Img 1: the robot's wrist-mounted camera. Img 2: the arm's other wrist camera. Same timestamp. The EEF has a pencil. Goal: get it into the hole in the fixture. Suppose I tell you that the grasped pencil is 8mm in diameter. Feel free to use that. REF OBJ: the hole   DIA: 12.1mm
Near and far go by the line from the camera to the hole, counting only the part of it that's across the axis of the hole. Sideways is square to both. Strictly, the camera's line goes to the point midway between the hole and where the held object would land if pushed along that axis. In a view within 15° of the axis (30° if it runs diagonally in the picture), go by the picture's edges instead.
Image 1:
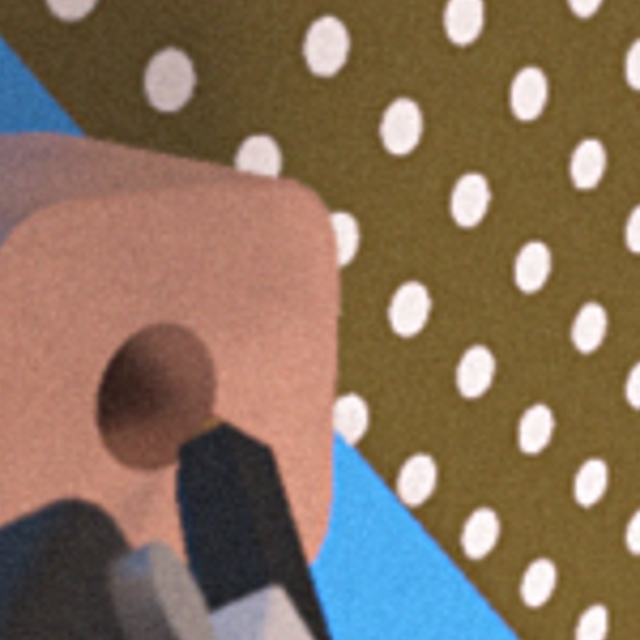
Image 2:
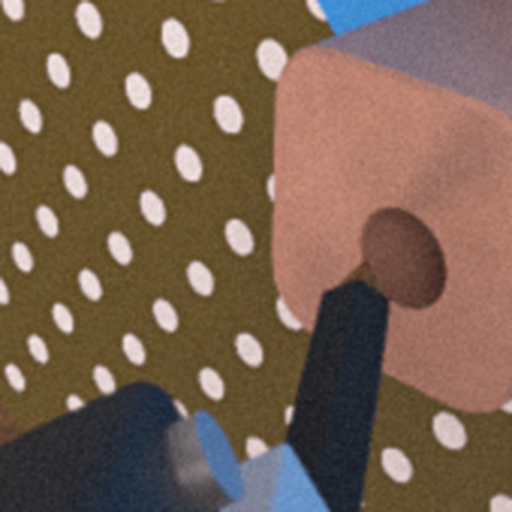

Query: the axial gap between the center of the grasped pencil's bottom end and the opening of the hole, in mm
4.8
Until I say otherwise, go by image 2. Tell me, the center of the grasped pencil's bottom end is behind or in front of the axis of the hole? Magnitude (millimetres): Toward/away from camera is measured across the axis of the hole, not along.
0.6 mm behind
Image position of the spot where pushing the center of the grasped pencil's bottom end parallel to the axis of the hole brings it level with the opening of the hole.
(392, 248)
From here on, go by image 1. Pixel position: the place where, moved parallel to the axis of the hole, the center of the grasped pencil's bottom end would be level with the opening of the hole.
(171, 403)
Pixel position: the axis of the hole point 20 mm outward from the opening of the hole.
(329, 458)
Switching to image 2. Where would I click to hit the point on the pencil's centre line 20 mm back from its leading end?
(346, 355)
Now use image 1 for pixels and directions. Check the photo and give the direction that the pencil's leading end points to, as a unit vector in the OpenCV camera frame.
[-0.13, -0.33, 0.93]
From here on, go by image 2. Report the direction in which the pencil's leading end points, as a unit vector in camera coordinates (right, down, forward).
[0.13, -0.46, 0.88]
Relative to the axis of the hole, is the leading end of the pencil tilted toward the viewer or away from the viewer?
Away
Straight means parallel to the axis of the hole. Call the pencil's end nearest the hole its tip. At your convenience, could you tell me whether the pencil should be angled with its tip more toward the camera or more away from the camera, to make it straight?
Toward
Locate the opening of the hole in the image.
(402, 259)
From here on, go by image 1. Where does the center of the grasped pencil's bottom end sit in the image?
(210, 417)
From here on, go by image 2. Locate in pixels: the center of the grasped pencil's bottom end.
(364, 264)
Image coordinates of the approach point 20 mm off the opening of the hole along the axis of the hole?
(278, 330)
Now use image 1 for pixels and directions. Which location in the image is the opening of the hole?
(157, 397)
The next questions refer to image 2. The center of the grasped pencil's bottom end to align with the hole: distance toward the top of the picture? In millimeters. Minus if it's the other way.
-1.5
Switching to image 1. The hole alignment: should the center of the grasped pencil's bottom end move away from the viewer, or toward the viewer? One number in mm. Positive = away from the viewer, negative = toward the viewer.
-1.6
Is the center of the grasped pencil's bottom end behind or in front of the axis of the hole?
Behind
